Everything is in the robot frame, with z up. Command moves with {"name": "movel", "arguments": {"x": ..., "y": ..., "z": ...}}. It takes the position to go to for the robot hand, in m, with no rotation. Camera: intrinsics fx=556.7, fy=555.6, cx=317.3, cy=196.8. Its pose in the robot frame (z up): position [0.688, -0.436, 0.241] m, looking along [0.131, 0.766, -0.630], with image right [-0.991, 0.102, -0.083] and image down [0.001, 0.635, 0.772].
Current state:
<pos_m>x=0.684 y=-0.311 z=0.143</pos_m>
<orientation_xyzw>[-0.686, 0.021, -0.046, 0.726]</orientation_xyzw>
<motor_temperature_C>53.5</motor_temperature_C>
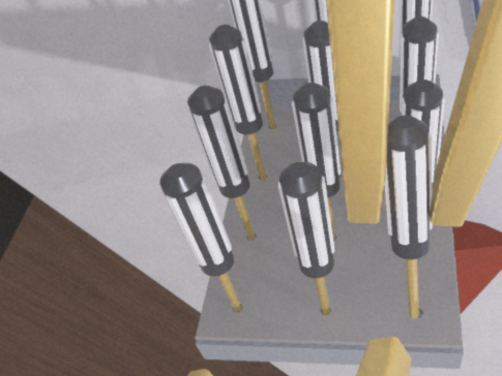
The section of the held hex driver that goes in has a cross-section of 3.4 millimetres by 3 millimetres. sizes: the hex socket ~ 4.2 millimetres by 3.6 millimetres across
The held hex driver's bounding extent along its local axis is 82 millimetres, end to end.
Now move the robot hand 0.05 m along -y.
{"name": "movel", "arguments": {"x": 0.684, "y": -0.361, "z": 0.143}}
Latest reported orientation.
[-0.686, 0.021, -0.046, 0.726]
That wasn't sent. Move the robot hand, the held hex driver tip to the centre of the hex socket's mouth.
{"name": "movel", "arguments": {"x": 0.682, "y": -0.302, "z": 0.137}}
